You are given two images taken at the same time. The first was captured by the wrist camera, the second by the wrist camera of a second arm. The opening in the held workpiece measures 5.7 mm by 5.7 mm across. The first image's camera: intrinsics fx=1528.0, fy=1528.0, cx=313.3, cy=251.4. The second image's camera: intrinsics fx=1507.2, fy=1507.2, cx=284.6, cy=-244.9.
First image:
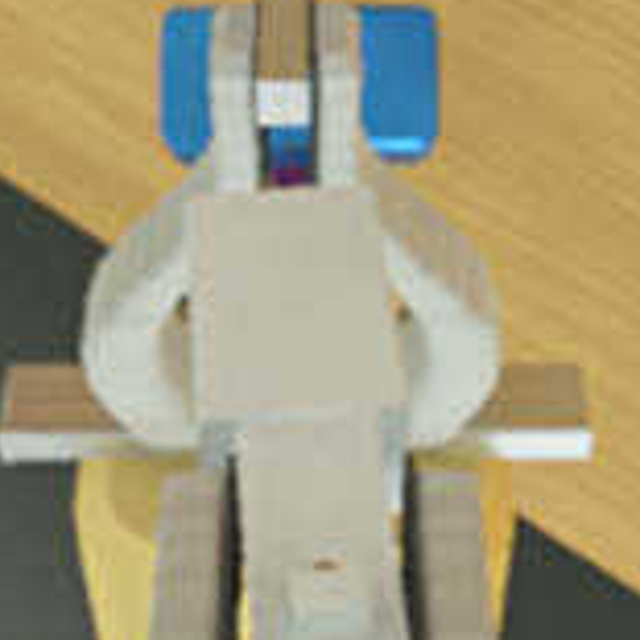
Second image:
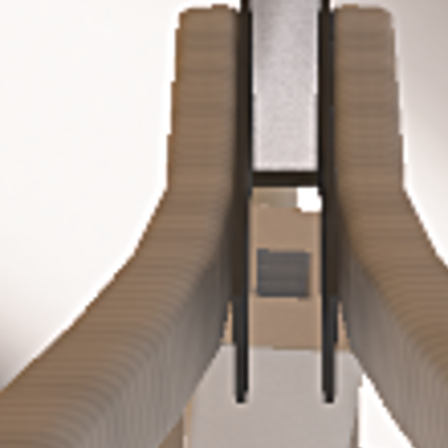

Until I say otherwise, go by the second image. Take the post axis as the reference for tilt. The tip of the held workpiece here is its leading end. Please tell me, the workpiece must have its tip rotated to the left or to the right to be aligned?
To the left.
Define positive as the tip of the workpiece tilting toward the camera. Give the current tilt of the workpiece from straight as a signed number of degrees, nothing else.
-8.4
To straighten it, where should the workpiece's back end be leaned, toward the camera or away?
It should be leaned away from the camera.
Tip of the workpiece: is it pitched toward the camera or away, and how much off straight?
Away, 8.4°
